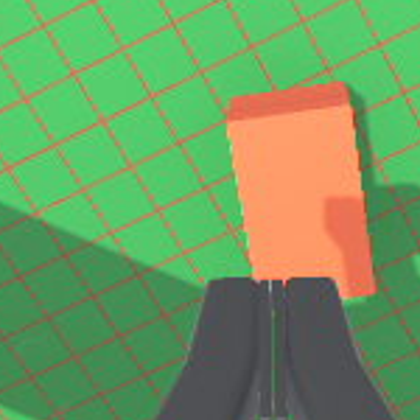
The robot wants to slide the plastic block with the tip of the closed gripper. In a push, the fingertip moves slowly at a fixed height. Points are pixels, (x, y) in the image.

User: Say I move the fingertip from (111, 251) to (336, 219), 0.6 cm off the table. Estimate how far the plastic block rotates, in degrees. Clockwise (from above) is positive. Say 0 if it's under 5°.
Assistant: -54
